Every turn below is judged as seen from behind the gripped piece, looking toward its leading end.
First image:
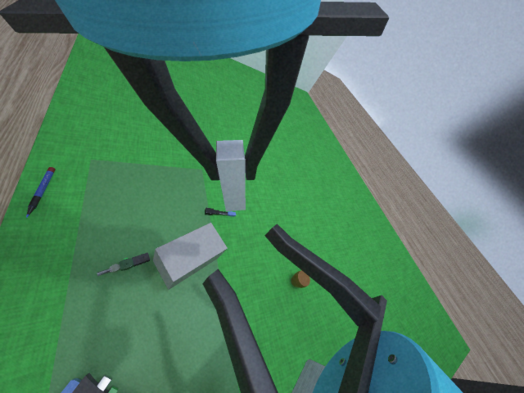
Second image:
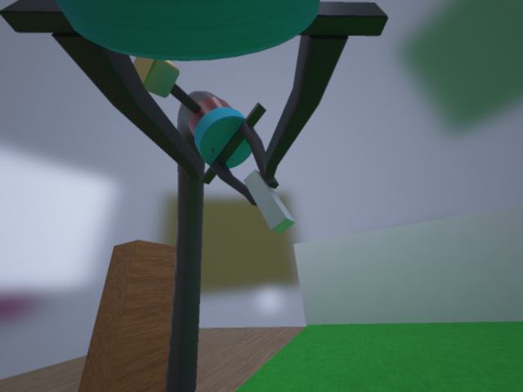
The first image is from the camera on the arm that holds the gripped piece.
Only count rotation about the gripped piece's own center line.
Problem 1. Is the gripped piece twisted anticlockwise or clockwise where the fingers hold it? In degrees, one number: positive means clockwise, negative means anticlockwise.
-6
